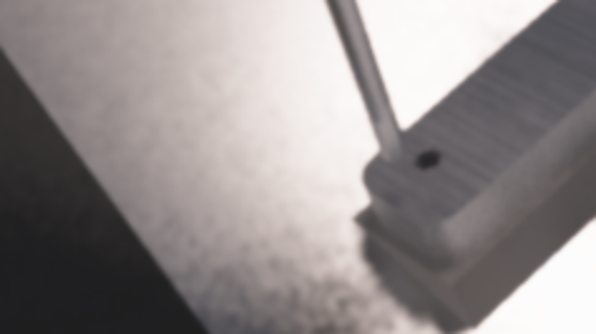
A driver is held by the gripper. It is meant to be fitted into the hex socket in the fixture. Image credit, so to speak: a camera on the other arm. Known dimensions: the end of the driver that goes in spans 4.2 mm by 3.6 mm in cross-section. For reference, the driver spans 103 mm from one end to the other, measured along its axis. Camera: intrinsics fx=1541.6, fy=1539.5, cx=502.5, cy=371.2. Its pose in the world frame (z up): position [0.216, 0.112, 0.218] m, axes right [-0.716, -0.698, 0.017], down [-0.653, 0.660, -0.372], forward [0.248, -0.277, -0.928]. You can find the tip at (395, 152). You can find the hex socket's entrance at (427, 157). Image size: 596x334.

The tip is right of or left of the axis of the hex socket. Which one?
Left
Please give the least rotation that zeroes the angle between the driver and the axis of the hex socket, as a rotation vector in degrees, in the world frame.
[2, 11, -1]
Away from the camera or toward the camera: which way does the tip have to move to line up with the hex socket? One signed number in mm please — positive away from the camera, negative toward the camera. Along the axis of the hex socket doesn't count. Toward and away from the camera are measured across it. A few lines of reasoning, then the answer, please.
Tip at (395, 152), hex socket at (427, 157)
Gap along the axis ≈ 7.5 mm
Pushed straight in, it lands at (410, 187)
Its miss has a component of 21.3 px toward the camera
Scale that way ≈ 4.42 px/mm
Offset = 21.3 / 4.42 = 4.8 mm
=> 4.8
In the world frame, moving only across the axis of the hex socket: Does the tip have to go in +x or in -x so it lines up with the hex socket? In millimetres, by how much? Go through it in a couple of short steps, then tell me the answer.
Move right ≈ 4.1 mm, along [-0.40, -0.90, 0.16]
Move away from the camera ≈ 4.8 mm, along [0.83, -0.43, -0.35]
x: 4.1 × -0.4 + 4.8 × 0.83 = 2.3 mm
=> +x, 2.3 mm
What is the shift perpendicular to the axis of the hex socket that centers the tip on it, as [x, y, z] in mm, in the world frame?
[2.4, -5.8, -1.0]
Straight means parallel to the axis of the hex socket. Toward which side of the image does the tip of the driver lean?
Left
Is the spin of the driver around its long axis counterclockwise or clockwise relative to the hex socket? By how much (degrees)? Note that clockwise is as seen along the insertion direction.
Hard to tell from this view: somewhere between 7° clockwise and 26° counterclockwise. I'd look again from closer, or from another side.
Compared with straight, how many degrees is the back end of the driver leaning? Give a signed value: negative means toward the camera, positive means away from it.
-11°
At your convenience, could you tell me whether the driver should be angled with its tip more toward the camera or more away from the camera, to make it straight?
Toward
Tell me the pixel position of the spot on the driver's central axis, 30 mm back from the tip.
(345, 15)
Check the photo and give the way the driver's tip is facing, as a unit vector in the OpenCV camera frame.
[0.15, 0.47, 0.87]
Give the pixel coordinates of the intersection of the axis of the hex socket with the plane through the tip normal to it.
(412, 122)
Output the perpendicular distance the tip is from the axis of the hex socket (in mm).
6.3 mm
